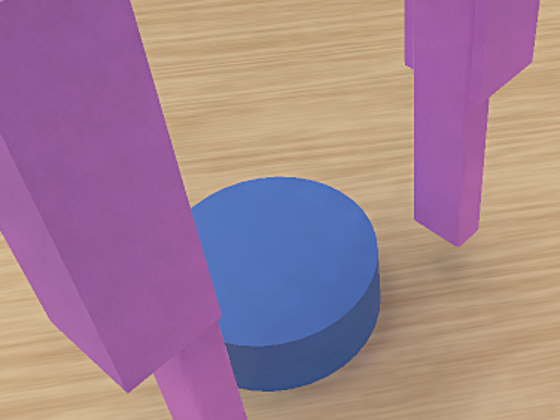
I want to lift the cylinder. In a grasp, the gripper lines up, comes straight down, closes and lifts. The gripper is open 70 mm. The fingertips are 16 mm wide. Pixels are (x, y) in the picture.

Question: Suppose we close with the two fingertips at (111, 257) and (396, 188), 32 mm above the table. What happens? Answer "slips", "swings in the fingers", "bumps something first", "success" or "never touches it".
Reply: never touches it
